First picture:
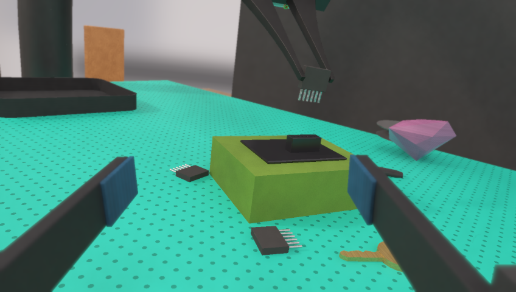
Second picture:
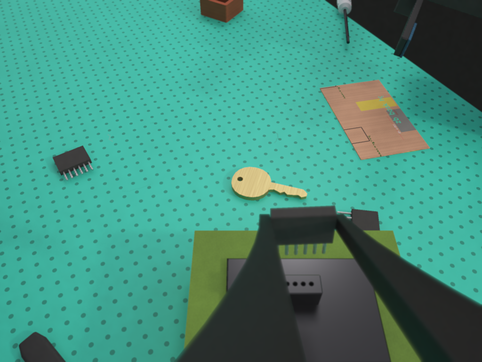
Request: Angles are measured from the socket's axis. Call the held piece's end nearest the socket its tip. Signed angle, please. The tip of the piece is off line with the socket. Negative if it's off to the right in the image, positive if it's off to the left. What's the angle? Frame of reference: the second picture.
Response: -5°
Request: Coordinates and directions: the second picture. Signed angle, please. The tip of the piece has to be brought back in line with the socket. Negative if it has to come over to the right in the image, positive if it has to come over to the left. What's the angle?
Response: 5°
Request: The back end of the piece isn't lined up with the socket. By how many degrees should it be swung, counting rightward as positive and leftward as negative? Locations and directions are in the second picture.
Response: +5°
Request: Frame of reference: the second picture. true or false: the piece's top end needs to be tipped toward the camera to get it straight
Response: true
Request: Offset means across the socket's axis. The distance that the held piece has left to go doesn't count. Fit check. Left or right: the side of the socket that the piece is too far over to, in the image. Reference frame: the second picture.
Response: Right
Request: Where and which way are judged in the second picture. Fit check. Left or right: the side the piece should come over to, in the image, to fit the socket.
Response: Left
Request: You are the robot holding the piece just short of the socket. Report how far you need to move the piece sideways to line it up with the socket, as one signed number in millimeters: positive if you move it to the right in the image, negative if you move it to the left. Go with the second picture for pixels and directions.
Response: -1 mm
